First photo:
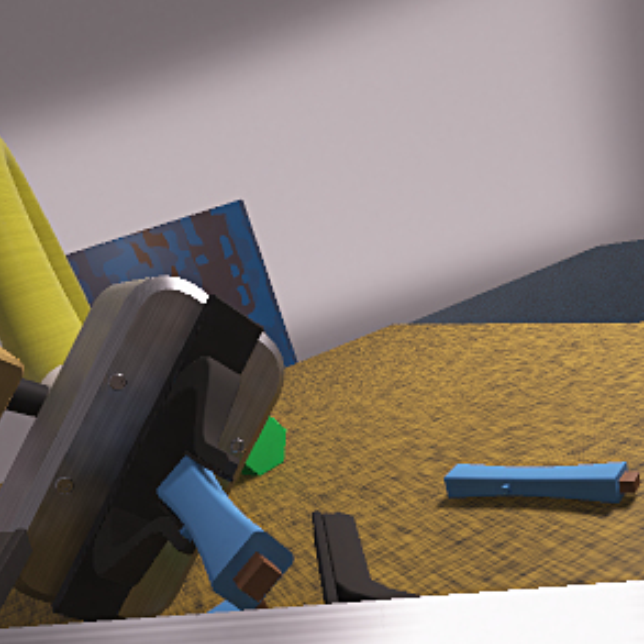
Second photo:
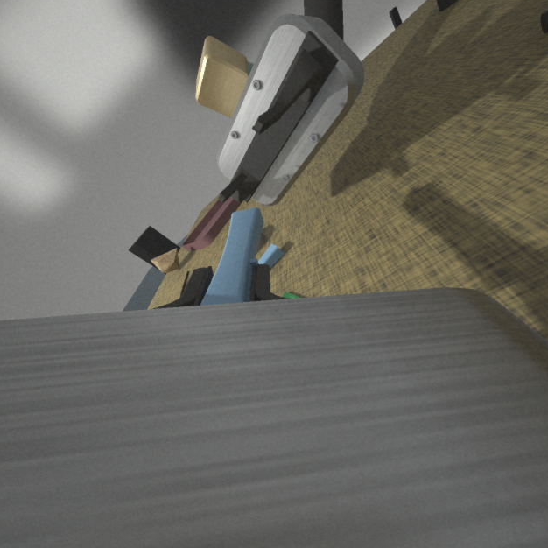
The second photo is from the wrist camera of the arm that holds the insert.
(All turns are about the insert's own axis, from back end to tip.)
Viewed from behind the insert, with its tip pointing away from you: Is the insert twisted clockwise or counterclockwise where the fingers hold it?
Counterclockwise

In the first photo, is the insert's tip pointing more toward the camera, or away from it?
Toward
